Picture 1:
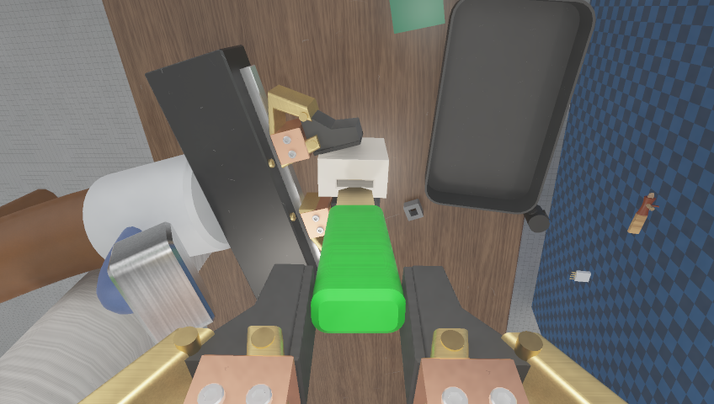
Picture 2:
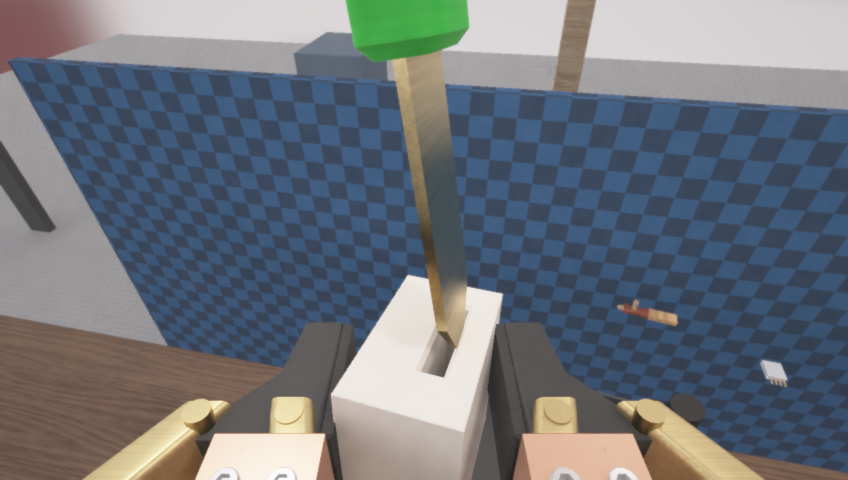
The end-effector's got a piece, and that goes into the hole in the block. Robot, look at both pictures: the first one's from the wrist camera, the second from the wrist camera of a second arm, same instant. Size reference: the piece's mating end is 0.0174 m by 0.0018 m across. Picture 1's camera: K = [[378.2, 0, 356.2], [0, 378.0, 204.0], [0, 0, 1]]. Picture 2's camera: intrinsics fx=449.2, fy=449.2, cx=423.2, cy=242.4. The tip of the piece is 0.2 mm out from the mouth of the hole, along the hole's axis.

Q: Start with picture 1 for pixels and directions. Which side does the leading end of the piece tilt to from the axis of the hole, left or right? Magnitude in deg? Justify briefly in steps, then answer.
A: Leading end at [355, 188]
50 mm back along its center line: [355, 217]
If it were straight, that would be at [355, 237]
The difference has a component of 0.6 px right
At about 2.39 px/mm, that's 0.6 / 2.39 = 0.3 mm
Its rear end leans asin(0.3 / 50) = 0° that way
Answer: 0 deg
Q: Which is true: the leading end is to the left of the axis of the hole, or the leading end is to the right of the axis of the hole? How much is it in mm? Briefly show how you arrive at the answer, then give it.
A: Leading end at [355, 188], hole at [355, 184]
Gap along the axis ≈ 0.2 mm
Pushed straight in, it lands at [355, 187]
Its miss has a component of 0.1 px left
Scale that way ≈ 1.85 px/mm
Offset = 0.1 / 1.85 = 0.1 mm
Answer: 0.1 mm left
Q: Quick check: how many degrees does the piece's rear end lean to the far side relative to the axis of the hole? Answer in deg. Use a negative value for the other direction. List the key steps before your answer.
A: Leading end at [355, 188]
50 mm back along its center line: [355, 217]
If it were straight, that would be at [355, 237]
The difference has a component of 18.6 px to the near side
At about 2.06 px/mm, that's 18.6 / 2.06 = 9.0 mm
Its rear end leans asin(9.0 / 50) = 10° that way, so its leading end points to the far side
Answer: -10
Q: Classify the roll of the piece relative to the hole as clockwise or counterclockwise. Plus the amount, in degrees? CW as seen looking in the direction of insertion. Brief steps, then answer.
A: Across its leading end, its midline runs from [348, 188] to [361, 188]
Matched to the hole, that would run from [348, 187] to [361, 188]
So it's rolled about 1° counterclockwise
Answer: 1 deg counterclockwise
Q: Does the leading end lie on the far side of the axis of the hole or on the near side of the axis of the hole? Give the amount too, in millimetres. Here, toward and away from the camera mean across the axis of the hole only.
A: 2.2 mm to the far side
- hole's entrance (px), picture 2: [447, 335]
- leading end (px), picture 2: [458, 336]
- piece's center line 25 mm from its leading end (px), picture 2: [441, 215]
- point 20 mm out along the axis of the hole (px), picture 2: [453, 243]
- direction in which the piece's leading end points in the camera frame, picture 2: [0.14, 0.89, 0.43]
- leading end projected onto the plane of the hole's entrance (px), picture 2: [458, 337]
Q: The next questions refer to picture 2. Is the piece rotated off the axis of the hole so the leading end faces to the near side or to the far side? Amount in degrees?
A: 2 deg to the near side
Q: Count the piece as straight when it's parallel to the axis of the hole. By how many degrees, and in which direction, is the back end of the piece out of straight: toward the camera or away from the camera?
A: 2°, away from the camera
